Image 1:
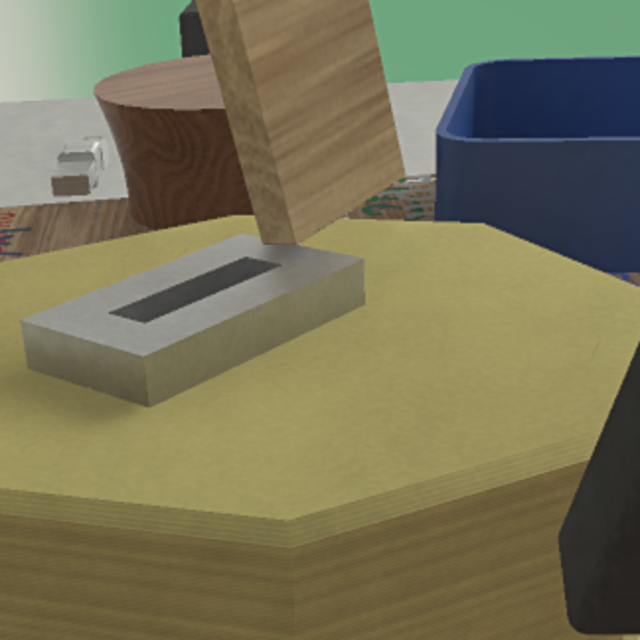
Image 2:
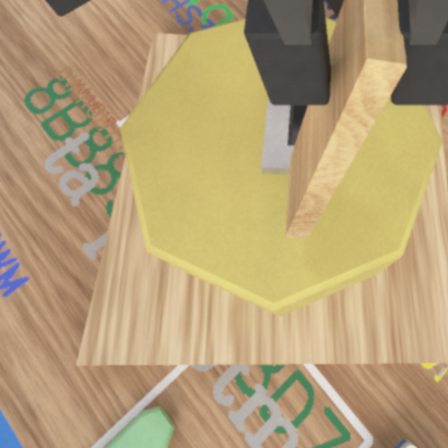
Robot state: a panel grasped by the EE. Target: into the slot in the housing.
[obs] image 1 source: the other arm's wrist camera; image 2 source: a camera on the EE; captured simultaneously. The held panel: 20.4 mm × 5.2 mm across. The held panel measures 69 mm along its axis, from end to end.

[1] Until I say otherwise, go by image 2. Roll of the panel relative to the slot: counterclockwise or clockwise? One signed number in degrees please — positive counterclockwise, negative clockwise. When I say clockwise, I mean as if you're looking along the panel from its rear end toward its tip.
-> 0

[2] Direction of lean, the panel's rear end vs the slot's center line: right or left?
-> Right

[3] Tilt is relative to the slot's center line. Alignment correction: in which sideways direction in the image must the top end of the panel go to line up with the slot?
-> Left

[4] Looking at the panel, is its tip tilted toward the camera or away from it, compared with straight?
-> toward

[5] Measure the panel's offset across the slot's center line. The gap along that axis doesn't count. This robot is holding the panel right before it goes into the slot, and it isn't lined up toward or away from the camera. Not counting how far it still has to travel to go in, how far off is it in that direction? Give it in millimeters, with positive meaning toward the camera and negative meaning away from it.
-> +24.2 mm

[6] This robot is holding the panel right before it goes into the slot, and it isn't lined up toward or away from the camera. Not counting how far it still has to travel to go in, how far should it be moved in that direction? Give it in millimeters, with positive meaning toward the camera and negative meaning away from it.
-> -24.2 mm
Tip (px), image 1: x=336, y=210
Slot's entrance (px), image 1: x=198, y=288
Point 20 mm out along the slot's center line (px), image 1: x=180, y=85
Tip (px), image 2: x=298, y=196
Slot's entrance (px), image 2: x=299, y=110
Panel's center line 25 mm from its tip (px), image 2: x=318, y=151
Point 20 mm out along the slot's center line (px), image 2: x=299, y=75
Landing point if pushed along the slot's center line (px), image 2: x=298, y=198
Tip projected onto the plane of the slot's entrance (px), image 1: x=336, y=226

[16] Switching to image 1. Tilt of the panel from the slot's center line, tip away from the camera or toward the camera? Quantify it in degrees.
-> 0 degrees

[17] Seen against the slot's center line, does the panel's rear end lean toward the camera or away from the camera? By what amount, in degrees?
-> 0 degrees
